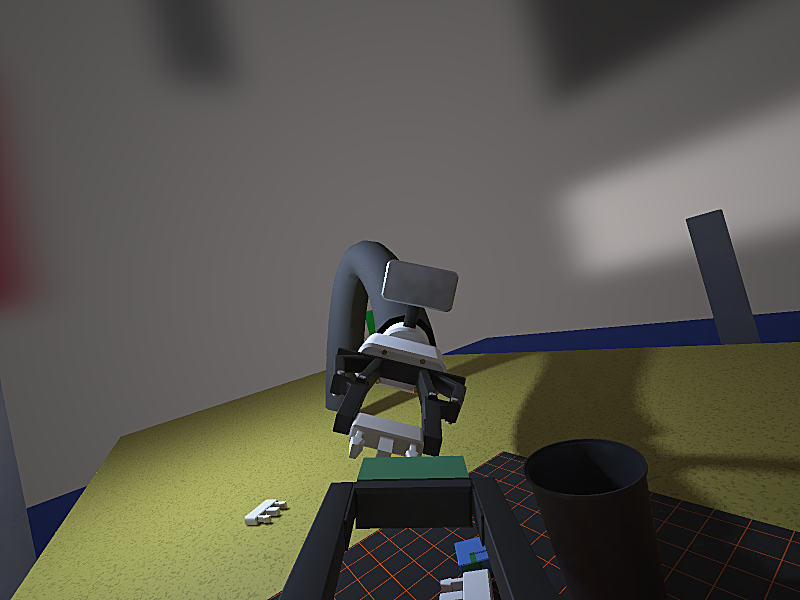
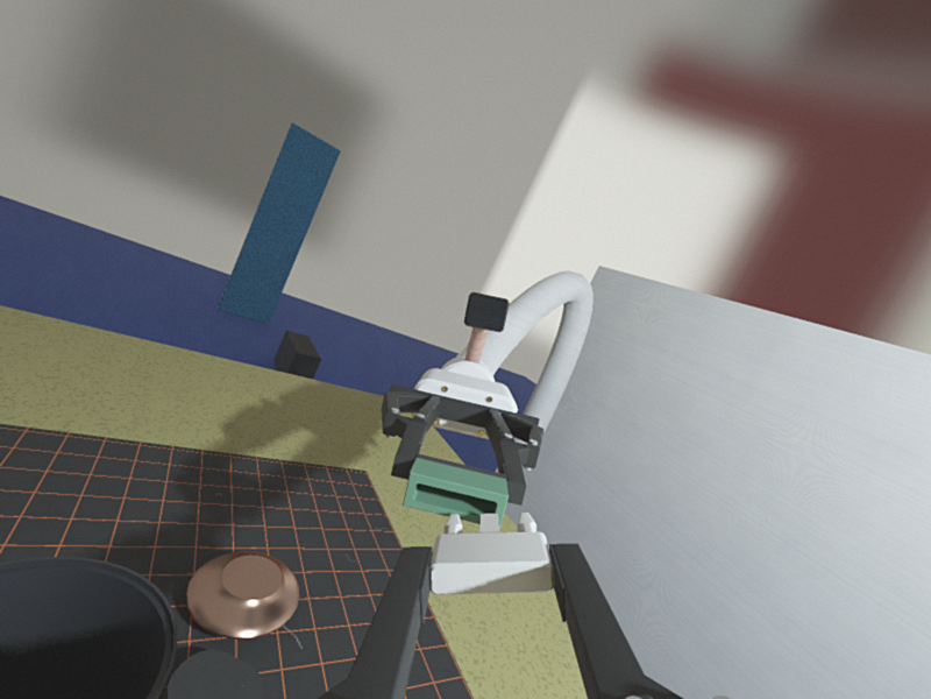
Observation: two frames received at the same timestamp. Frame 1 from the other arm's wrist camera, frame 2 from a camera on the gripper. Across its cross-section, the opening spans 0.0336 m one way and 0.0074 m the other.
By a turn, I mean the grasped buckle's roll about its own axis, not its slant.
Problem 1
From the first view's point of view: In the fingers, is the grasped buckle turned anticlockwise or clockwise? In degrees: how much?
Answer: 0.2° clockwise
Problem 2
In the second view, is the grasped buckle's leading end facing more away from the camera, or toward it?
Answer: Away
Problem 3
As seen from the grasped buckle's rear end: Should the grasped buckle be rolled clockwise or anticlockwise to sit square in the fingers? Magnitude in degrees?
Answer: 0.2° clockwise
